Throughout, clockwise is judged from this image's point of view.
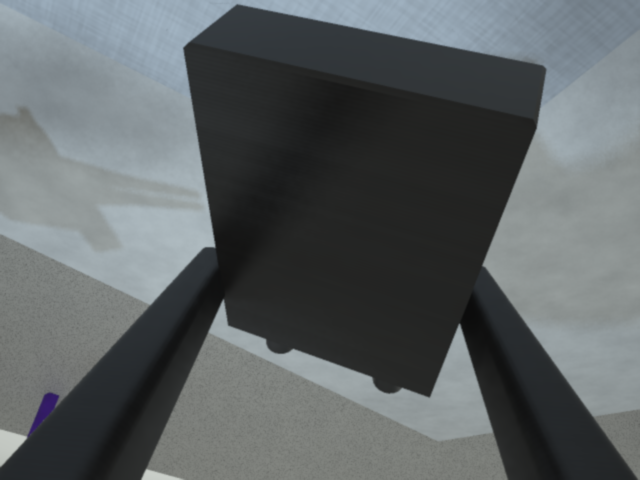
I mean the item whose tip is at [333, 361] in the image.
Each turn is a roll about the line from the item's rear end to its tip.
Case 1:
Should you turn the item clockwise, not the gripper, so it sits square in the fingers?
No
